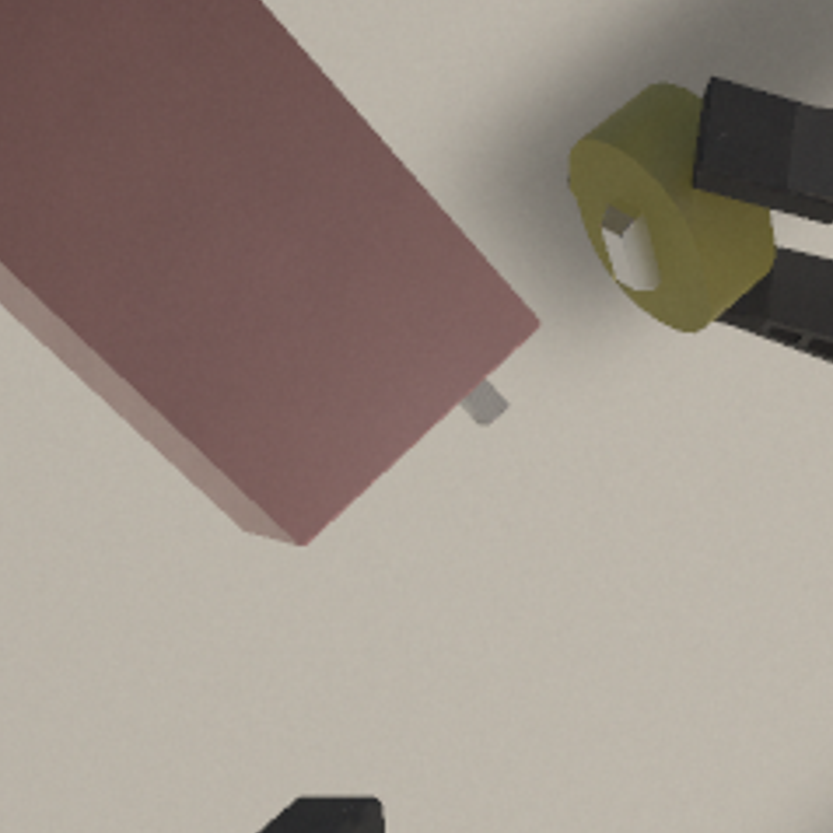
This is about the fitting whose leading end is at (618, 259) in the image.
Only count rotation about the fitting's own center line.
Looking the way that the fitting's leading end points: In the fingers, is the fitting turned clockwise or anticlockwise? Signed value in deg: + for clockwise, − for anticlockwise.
32

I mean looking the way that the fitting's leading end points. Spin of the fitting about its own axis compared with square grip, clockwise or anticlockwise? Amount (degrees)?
Clockwise, 32°
